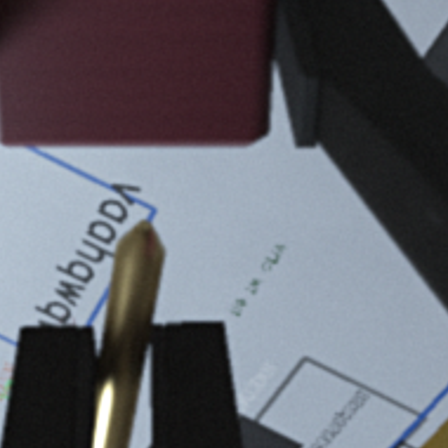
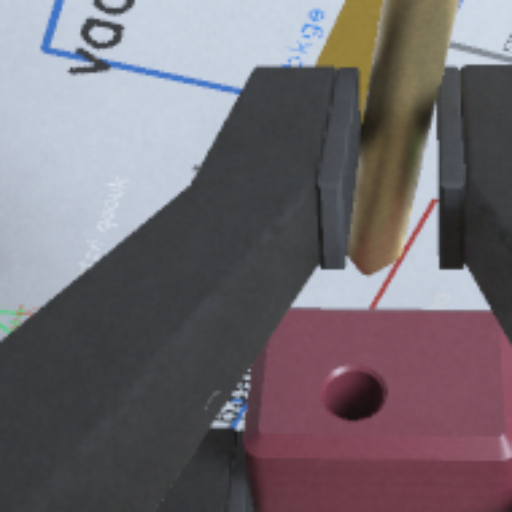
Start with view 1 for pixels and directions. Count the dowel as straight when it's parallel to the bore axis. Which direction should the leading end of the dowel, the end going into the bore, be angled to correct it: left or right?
left

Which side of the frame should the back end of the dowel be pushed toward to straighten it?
Right

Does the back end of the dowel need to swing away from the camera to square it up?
No

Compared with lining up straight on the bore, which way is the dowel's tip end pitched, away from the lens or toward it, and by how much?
Toward the lens, 2°

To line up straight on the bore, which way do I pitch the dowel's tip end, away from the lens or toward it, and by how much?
Away from the lens, 2°

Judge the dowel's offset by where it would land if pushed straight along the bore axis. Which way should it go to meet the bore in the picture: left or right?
Right

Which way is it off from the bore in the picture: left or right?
Left

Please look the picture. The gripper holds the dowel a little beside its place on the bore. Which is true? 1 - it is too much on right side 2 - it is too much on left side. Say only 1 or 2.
2

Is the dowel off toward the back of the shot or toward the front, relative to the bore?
Toward the back

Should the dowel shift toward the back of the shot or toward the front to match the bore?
Toward the front
